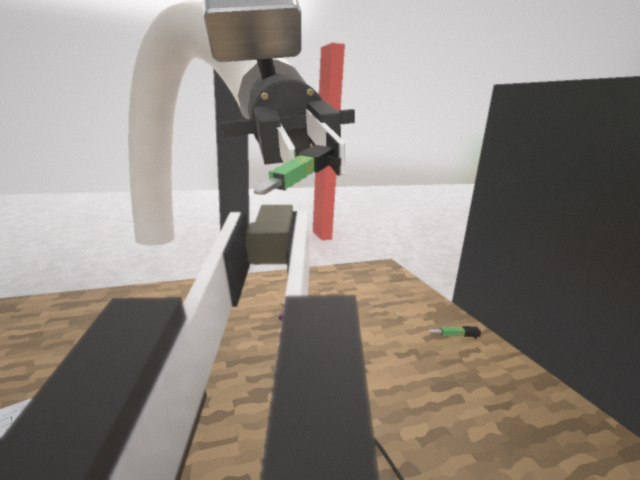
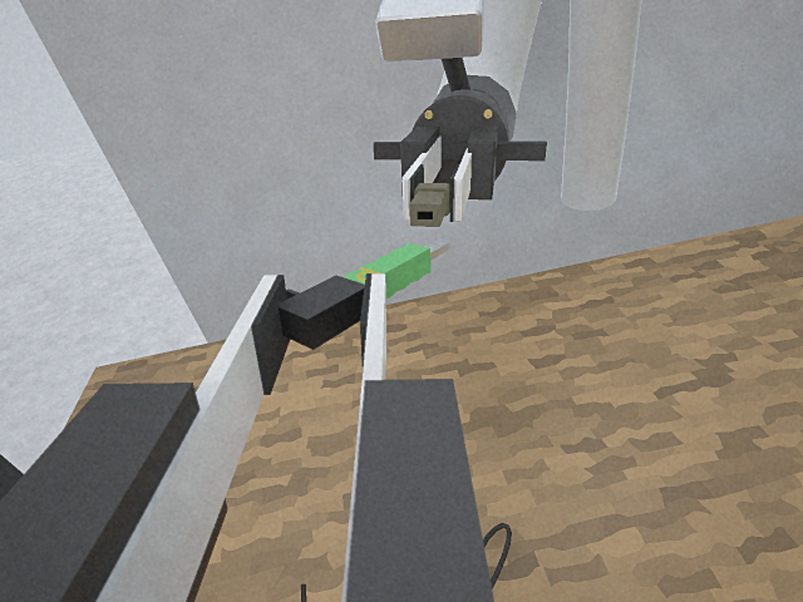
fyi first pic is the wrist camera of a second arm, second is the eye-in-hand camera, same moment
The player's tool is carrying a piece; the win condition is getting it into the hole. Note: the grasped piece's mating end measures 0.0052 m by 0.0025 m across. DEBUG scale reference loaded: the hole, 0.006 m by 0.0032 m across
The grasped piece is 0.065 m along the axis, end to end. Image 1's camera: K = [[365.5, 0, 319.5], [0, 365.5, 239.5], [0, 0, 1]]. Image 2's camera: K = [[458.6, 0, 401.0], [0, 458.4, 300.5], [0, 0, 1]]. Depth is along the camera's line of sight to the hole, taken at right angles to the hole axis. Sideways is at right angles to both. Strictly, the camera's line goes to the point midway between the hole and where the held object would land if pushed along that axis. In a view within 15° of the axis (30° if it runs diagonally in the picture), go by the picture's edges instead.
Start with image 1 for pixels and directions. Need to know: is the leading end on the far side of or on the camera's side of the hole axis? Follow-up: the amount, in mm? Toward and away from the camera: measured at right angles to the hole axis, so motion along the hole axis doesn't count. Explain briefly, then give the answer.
Image 1: leading end at (256, 192), hole at (277, 215)
Image 2: leading end at (447, 241), hole at (425, 215)
Let g be the gap along the axis, d the offset away from image 1's camera, and s the offset to the right in image 1
s ≈ -10.5 mm
In image 1 it looks 7.2 mm out along the axis: 0.45 g - 0.89 d - 0.08 s = 7.2
In image 2 it looks 4.2 mm out along the axis: 0.36 g + 0.62 d + 0.7 s = 4.2
Solving: g = 23.7 mm, d = 4.9 mm
Answer: 4.9 mm to the far side
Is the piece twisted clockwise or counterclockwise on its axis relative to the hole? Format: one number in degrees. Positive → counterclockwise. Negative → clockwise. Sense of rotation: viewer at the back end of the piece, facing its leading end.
2
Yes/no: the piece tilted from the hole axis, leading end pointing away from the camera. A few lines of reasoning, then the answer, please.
Leading end at (256, 192)
50 mm back along its center line: (312, 160)
If it were straight, that would be at (271, 158)
The difference has a component of 15.3 px towards the camera
At about 1.8 px/mm, that's 15.3 / 1.8 = 8.5 mm
Its back end leans asin(8.5 / 50) = 10° that way, so its leading end points away from the camera
Answer: Yes
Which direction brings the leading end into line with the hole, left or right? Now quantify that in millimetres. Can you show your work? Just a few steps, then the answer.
Leading end at (256, 192), hole at (277, 215)
Gap along the axis ≈ 24.0 mm
Pushed straight in, it lands at (246, 217)
Its miss has a component of 28.9 px left
Scale that way ≈ 2.75 px/mm
Offset = 28.9 / 2.75 = 10.5 mm
Answer: 10.5 mm right
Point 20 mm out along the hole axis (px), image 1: (282, 194)
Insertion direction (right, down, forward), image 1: [-0.01, 0.49, -0.87]
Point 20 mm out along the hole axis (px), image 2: (415, 234)
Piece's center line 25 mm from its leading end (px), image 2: (400, 268)
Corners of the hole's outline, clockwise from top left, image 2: (417, 211), (432, 211), (432, 219), (417, 219)
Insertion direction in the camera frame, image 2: [0.21, -0.48, 0.85]
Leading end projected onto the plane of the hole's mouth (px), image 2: (455, 217)
